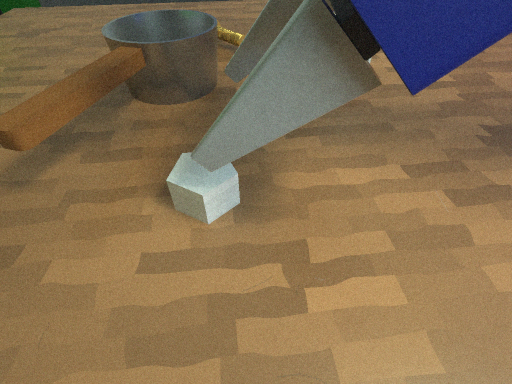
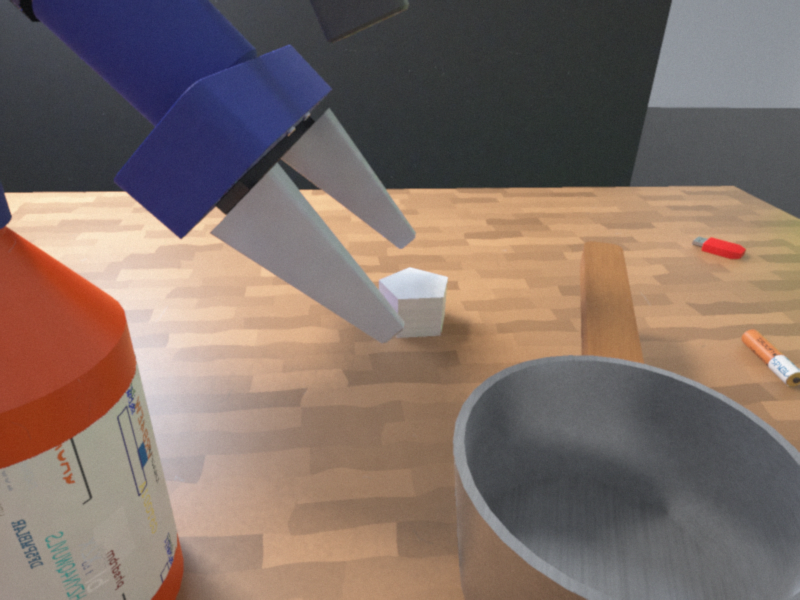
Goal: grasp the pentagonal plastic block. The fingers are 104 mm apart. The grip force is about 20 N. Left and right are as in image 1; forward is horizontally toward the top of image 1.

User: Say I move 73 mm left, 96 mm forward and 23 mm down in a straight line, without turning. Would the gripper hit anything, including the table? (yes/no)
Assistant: yes
